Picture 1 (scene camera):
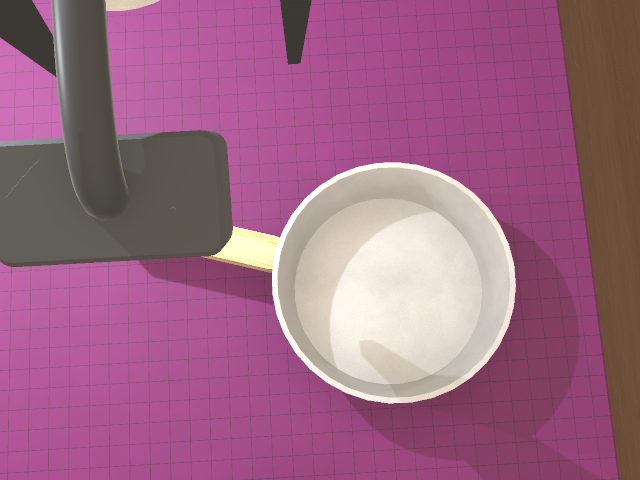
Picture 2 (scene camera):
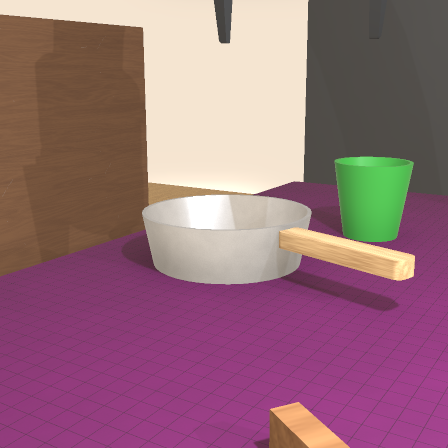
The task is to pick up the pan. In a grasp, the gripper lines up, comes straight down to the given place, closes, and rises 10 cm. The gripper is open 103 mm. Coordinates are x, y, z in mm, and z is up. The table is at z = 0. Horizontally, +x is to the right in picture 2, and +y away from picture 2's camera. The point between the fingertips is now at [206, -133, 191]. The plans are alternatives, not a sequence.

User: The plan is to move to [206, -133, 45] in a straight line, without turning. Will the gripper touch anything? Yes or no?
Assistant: No

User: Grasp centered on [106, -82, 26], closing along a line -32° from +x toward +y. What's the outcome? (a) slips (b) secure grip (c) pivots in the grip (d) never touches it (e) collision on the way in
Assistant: d
